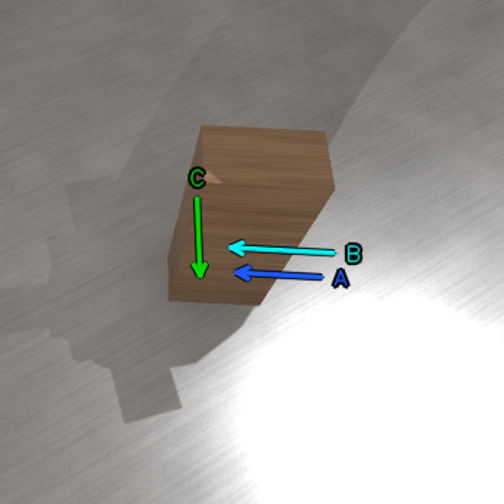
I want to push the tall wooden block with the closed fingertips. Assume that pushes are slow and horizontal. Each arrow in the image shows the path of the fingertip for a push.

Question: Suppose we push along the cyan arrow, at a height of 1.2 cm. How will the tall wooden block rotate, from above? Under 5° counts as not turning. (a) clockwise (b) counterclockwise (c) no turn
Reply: b
